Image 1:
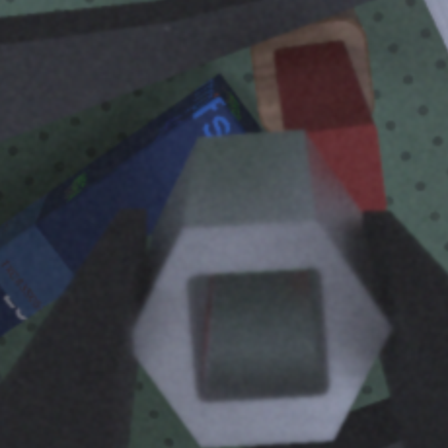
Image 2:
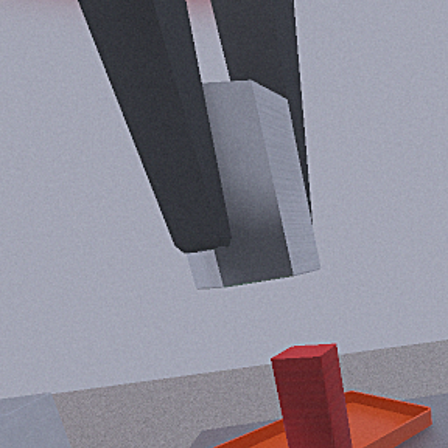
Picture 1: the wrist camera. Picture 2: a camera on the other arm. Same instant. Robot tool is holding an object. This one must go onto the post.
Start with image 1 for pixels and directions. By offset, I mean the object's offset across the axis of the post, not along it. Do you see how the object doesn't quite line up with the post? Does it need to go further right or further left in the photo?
It needs to go further right.
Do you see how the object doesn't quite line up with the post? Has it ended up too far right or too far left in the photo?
It's ended up too far left.
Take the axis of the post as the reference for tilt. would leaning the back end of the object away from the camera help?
yes
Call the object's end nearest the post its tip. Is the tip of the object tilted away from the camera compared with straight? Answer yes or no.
yes
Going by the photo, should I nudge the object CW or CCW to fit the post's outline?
Nudge it 3° CCW.
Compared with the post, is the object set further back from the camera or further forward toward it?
Further forward
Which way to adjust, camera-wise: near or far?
Far.
